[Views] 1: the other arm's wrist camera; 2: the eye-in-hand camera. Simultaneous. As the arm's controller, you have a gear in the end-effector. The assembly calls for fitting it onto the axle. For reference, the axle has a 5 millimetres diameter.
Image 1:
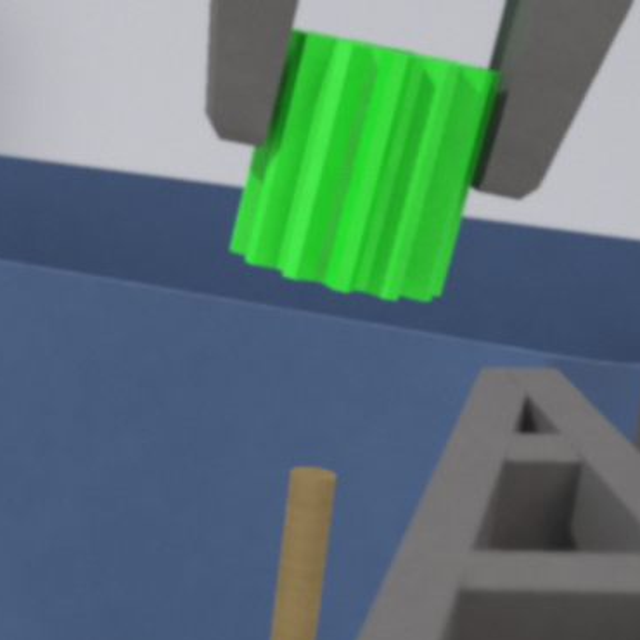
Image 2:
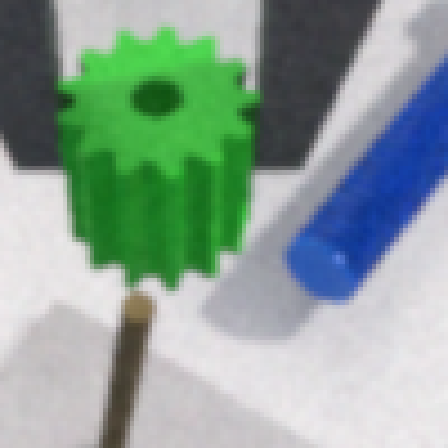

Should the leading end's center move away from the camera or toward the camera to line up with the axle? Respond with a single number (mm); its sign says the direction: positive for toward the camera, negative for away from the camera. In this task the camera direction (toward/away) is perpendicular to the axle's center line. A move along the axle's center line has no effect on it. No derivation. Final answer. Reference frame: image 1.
0
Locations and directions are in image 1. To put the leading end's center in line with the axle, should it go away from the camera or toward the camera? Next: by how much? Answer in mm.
0 mm
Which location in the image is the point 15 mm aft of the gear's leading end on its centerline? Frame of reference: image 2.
[158, 144]
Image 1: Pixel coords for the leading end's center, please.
[334, 270]
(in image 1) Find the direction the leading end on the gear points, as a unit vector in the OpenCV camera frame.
[-0.19, 0.94, 0.29]
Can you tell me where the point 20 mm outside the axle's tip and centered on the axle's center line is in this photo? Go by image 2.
[153, 229]
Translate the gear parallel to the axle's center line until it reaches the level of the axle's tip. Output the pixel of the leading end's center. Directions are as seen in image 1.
[309, 472]
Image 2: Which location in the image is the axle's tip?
[139, 305]
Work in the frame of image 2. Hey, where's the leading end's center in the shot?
[159, 218]
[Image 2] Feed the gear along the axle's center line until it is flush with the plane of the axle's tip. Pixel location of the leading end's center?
[142, 306]
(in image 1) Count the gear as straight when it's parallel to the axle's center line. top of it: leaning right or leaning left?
right
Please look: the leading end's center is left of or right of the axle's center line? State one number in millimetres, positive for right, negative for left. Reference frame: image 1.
0
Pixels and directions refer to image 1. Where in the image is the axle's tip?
[313, 473]
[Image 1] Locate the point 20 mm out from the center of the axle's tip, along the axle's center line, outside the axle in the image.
[335, 297]
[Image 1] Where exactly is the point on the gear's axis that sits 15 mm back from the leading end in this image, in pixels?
[369, 132]
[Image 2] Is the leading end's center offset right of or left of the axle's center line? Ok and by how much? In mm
0 mm
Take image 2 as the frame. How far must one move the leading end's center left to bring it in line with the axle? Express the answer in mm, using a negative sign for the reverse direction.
0
